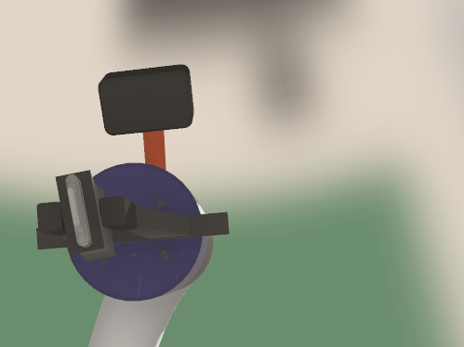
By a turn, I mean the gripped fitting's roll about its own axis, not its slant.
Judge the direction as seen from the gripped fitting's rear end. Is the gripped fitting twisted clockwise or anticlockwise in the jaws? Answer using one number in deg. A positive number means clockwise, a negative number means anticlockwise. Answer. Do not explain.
7

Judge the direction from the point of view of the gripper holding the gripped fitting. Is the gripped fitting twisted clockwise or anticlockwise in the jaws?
Clockwise

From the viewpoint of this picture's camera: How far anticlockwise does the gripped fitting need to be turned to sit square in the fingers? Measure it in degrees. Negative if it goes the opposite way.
-7
